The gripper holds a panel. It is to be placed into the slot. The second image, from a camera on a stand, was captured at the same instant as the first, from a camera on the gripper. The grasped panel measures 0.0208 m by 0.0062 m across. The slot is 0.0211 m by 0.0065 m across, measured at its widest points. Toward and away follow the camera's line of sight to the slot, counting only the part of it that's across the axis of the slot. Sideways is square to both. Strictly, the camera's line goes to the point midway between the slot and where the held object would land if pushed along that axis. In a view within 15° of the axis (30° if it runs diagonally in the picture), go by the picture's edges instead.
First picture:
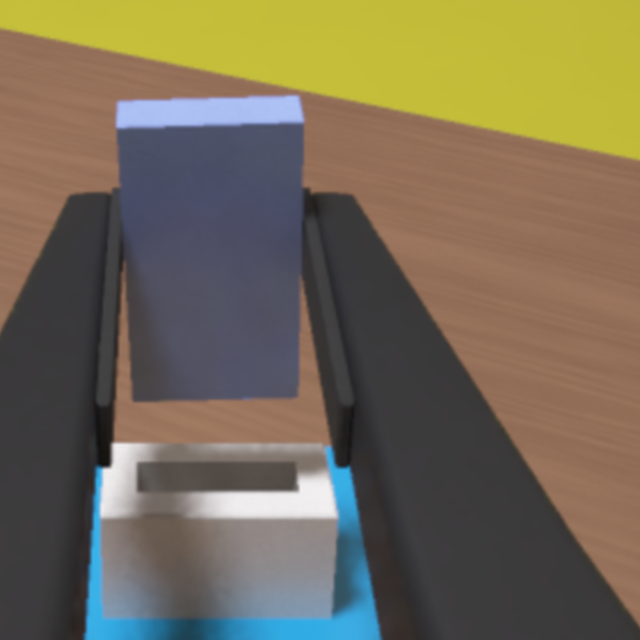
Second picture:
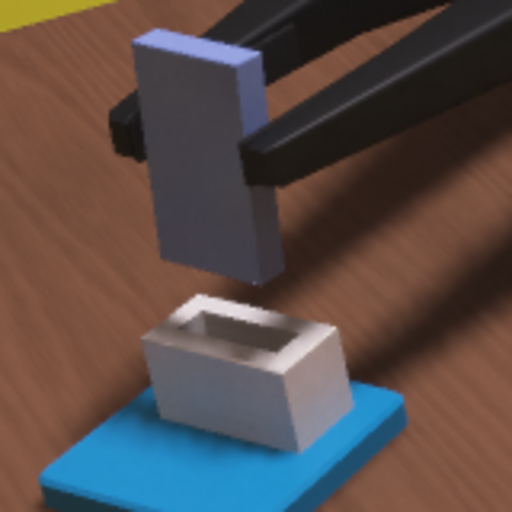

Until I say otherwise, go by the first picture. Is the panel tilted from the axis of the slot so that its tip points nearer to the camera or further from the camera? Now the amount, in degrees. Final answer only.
Further, 6°
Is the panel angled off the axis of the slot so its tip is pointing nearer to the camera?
No
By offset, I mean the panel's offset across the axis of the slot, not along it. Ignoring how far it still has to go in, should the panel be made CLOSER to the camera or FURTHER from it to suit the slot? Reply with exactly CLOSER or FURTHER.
CLOSER
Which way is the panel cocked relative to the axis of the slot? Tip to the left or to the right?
Right
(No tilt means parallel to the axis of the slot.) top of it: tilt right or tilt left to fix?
right
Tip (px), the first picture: [214, 385]
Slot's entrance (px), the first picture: [216, 476]
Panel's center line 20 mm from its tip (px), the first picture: [211, 254]
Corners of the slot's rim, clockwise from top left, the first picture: [136, 461], [295, 461], [300, 492], [135, 492]
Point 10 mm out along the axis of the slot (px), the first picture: [218, 413]
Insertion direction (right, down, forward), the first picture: [0.00, 0.92, 0.40]
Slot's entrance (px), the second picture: [238, 331]
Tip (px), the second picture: [222, 265]
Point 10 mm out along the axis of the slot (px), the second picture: [227, 281]
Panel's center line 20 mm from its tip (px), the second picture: [209, 157]
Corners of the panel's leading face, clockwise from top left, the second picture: [160, 259], [184, 245], [284, 271], [261, 286]
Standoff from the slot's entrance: 14 mm
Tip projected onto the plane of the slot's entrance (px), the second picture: [238, 334]
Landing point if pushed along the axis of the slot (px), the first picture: [212, 473]
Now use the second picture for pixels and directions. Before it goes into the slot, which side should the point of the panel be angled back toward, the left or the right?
It should be angled back toward the right.
